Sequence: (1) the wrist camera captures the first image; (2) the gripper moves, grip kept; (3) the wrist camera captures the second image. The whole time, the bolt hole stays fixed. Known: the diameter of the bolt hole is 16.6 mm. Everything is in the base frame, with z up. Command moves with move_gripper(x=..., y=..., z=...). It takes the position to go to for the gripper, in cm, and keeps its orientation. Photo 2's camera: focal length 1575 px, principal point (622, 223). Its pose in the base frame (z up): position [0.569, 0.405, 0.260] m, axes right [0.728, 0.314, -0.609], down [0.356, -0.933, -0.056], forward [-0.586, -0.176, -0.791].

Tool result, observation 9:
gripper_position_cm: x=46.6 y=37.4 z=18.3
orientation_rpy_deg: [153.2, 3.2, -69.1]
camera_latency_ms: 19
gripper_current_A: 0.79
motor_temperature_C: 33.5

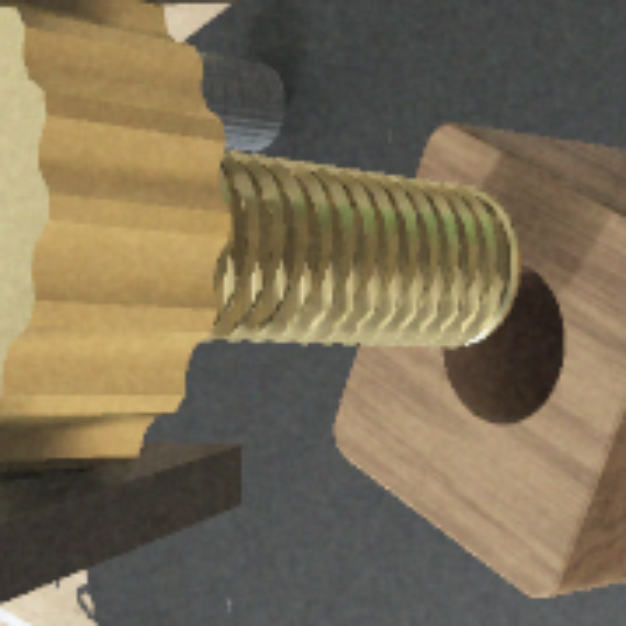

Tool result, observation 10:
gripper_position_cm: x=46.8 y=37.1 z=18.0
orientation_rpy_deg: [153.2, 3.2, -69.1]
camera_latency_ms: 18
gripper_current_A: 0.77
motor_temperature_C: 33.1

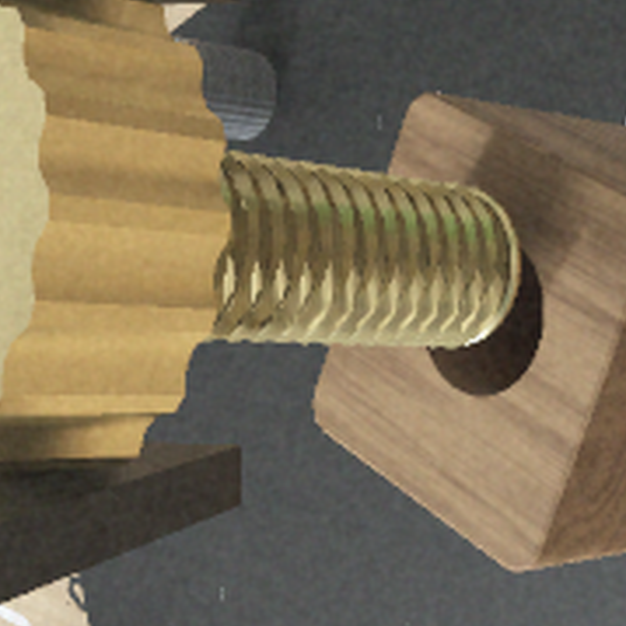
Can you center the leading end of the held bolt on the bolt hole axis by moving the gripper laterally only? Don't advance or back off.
move_gripper(x=46.9, y=36.7, z=18.0)
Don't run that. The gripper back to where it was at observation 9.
move_gripper(x=46.6, y=37.4, z=18.3)
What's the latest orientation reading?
[153.2, 3.2, -69.1]
